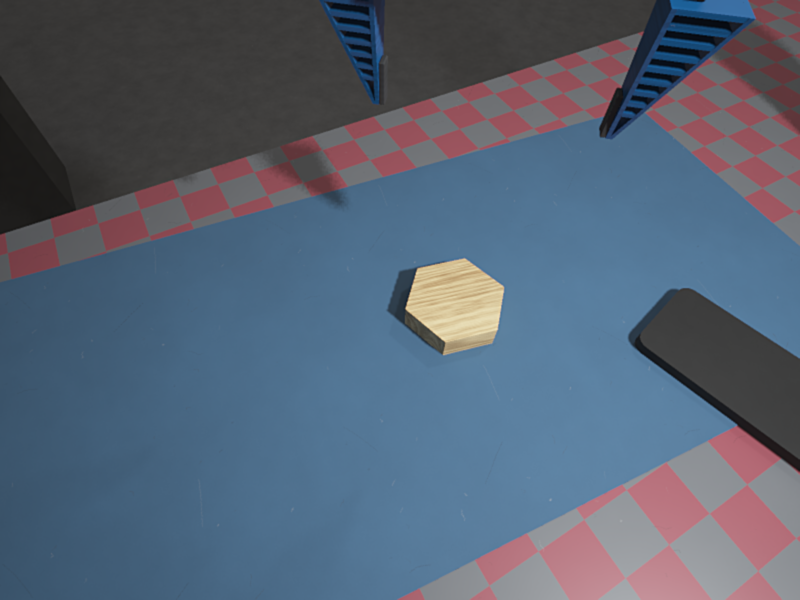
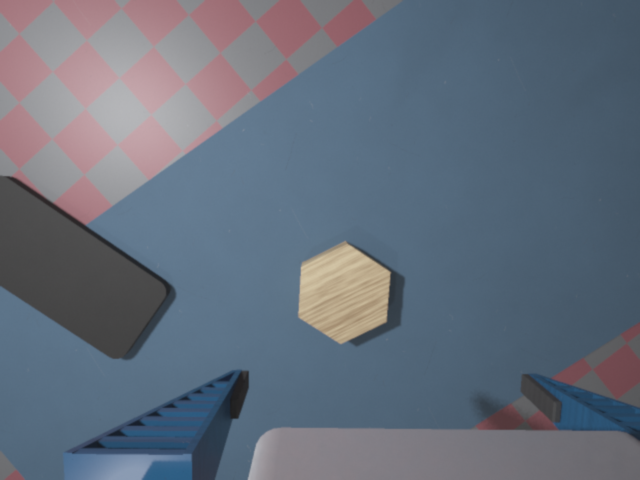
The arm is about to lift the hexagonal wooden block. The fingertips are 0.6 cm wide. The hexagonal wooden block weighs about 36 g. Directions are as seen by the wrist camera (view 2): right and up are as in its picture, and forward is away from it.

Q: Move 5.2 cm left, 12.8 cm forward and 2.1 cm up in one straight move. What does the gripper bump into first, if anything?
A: Nothing

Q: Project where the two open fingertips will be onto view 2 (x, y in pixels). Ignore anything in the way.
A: (204, 277) and (341, 279)

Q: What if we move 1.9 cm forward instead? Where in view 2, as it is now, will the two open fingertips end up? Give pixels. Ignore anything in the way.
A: (258, 361) and (494, 364)

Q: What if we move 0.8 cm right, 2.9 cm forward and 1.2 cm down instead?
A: (281, 383) and (502, 386)
